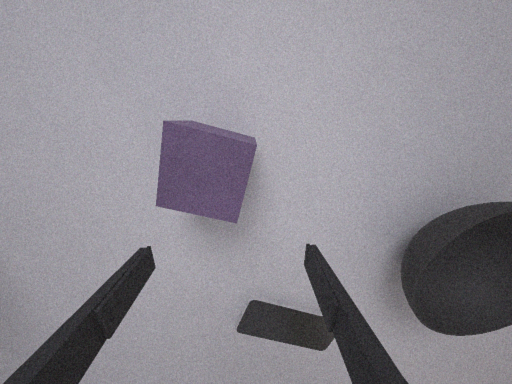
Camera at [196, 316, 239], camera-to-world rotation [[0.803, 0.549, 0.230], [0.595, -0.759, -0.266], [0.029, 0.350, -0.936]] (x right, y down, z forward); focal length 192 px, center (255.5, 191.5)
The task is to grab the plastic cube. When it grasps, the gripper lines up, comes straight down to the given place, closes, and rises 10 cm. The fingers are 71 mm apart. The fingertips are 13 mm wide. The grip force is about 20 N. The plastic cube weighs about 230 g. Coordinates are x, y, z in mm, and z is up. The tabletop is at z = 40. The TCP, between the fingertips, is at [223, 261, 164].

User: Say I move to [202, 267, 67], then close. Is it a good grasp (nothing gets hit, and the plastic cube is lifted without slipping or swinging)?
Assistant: No

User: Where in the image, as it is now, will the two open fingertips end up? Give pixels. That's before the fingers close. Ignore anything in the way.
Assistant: [185, 171] and [263, 170]

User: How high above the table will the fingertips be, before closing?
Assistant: 27 mm

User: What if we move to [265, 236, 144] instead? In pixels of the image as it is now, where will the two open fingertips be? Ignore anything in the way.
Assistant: [209, 292] and [317, 289]

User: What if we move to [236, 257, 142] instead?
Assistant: [187, 246] and [304, 244]

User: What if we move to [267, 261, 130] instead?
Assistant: [236, 253] and [337, 251]
